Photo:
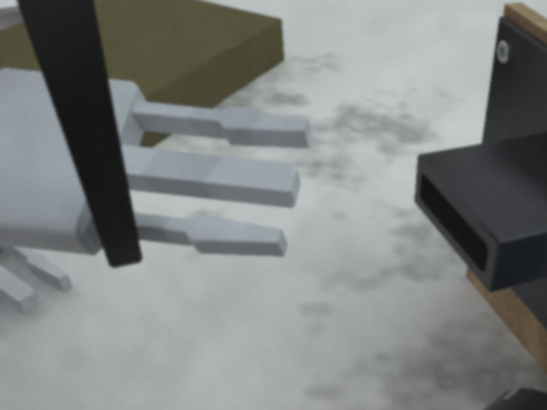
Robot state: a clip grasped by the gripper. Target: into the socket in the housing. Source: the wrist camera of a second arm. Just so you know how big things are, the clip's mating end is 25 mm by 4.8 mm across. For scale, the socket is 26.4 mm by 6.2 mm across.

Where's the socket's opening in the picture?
(451, 220)
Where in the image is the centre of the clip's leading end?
(296, 186)
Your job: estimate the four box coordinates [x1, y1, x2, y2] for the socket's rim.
[419, 170, 489, 275]
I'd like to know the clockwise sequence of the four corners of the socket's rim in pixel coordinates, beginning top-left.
(421, 170), (489, 246), (484, 275), (419, 198)
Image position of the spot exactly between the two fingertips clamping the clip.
(106, 194)
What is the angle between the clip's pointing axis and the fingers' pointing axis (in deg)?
91°
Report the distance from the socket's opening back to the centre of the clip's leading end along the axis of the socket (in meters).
0.029 m
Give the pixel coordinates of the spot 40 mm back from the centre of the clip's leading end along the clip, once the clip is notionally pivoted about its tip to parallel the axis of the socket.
(3, 239)
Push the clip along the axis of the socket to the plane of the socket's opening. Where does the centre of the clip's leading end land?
(462, 156)
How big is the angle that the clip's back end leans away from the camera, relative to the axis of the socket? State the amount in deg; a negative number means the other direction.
28
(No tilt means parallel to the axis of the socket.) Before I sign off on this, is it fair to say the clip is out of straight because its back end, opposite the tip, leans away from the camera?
Yes
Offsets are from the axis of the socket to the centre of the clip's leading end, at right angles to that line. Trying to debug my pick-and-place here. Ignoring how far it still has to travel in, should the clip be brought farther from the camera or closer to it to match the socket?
Farther
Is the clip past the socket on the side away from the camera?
No
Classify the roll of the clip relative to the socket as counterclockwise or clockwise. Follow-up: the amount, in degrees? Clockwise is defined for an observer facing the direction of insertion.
clockwise, 25°
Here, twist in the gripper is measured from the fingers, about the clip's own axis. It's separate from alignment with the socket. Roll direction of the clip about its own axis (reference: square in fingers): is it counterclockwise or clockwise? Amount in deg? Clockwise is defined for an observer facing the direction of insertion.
clockwise, 25°
